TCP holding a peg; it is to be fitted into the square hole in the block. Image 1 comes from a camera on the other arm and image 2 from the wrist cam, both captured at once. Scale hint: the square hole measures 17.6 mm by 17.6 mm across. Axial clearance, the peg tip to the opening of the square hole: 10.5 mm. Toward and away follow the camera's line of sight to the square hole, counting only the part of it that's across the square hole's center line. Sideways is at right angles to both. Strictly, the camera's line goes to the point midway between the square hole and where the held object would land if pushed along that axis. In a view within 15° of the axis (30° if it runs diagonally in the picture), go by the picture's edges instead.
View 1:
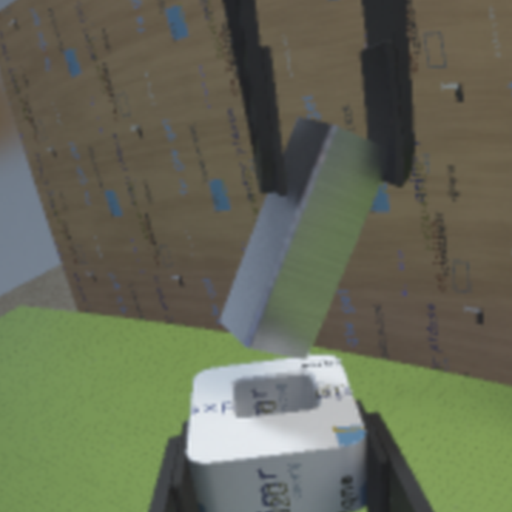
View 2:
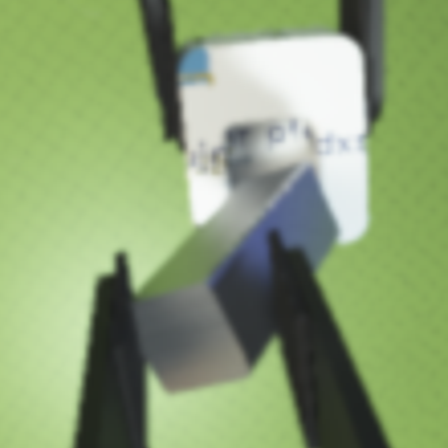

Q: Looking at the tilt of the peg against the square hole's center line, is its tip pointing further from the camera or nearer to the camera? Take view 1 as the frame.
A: Nearer
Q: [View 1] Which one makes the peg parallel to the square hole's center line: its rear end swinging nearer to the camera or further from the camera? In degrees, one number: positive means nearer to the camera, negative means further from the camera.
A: 6
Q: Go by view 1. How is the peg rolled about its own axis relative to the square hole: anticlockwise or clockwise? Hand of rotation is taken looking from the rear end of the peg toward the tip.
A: Anticlockwise
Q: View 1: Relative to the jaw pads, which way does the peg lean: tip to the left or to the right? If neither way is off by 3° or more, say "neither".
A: Left
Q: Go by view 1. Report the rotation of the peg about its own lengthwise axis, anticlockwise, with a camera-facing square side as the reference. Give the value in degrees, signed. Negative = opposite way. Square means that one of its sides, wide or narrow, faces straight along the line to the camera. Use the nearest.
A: 31
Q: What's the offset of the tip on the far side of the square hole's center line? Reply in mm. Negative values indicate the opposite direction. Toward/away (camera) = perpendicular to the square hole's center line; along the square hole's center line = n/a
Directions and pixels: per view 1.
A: 5.4
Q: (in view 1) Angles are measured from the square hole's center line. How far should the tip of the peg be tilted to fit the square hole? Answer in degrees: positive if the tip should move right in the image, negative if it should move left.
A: +27°
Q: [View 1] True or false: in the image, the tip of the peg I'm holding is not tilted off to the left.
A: False
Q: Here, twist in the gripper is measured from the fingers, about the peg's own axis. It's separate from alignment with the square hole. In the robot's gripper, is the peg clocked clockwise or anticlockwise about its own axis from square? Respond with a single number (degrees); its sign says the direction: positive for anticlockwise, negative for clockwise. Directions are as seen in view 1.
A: 20
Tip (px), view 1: (262, 339)
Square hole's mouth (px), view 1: (274, 392)
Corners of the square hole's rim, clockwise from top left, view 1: (233, 380), (310, 370), (319, 407), (233, 417)
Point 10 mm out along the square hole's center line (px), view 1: (268, 350)
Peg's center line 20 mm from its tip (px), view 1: (296, 253)
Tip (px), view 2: (289, 209)
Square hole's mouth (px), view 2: (274, 167)
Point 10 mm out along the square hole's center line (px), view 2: (282, 181)
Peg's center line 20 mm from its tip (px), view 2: (251, 257)
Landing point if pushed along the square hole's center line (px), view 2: (281, 193)
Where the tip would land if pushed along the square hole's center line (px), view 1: (268, 382)
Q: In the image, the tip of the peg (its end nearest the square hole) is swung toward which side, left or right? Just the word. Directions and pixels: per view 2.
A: right
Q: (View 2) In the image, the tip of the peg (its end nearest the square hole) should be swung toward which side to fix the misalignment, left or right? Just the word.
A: left
